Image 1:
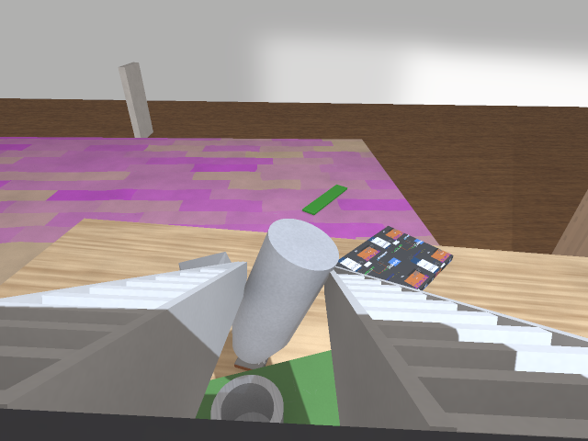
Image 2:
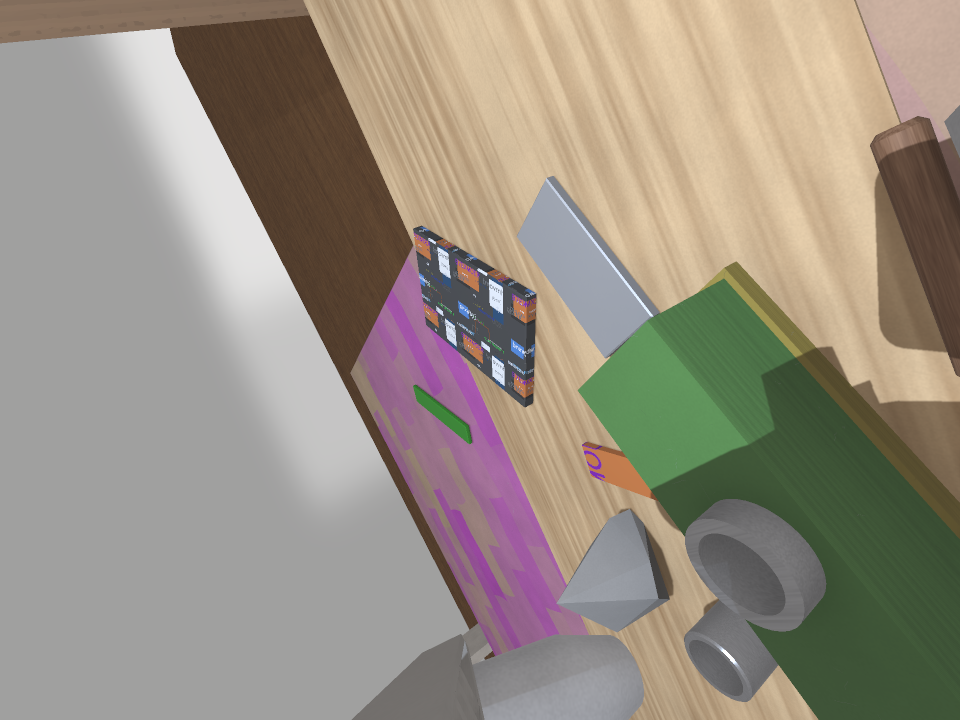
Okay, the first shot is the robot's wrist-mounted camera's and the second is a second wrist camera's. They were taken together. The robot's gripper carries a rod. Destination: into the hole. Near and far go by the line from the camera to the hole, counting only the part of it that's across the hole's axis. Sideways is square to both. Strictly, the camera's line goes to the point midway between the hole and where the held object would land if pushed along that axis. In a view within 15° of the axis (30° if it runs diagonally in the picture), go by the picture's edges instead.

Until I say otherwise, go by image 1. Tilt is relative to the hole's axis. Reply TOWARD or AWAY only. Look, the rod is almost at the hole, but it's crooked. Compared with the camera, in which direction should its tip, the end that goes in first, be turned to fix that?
TOWARD

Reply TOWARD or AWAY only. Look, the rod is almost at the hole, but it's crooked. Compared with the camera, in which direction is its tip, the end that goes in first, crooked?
AWAY

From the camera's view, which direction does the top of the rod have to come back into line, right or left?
Left

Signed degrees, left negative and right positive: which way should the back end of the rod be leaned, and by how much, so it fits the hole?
-19°

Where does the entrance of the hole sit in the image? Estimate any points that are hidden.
(247, 408)

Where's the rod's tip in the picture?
(251, 345)

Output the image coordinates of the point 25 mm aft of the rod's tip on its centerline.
(273, 302)

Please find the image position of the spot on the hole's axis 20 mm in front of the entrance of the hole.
(245, 381)

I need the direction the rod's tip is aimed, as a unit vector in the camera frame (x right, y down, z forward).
[-0.37, 0.77, 0.53]

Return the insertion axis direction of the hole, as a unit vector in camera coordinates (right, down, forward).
[-0.03, 0.85, 0.53]

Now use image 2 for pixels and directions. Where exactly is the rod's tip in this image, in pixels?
(619, 671)

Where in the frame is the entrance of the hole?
(738, 573)

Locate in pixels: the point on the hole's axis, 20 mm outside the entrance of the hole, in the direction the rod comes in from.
(692, 621)

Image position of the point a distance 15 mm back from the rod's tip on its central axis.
(565, 694)

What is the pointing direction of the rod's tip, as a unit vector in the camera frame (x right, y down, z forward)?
[0.90, -0.06, 0.44]

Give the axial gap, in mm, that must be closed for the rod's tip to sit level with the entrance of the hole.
44 mm

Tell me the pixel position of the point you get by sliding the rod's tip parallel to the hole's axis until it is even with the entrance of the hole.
(732, 560)

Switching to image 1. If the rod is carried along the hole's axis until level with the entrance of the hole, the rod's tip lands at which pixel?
(256, 408)
